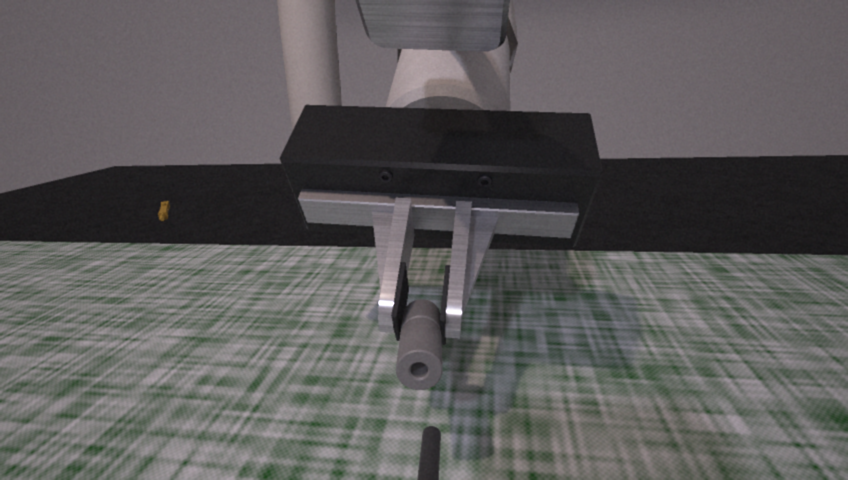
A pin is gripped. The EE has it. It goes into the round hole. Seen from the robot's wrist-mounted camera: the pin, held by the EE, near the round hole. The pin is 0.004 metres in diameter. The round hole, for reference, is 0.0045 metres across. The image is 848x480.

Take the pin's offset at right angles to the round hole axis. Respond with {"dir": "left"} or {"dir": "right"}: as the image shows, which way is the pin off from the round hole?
{"dir": "right"}
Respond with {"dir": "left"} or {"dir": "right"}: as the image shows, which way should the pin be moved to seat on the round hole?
{"dir": "left"}
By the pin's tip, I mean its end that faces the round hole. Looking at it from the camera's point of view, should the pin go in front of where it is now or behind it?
front
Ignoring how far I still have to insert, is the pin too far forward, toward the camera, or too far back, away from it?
It's too far back.
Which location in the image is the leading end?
(431, 434)
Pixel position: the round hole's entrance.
(419, 371)
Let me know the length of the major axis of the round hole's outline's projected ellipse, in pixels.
18
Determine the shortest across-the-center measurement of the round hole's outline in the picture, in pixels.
15
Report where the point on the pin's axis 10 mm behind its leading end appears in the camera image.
(428, 468)
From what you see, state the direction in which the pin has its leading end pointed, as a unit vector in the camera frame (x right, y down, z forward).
[0.07, -0.23, 0.97]
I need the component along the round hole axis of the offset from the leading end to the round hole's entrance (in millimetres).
19
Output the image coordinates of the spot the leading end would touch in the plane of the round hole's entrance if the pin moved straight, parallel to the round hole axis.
(431, 379)
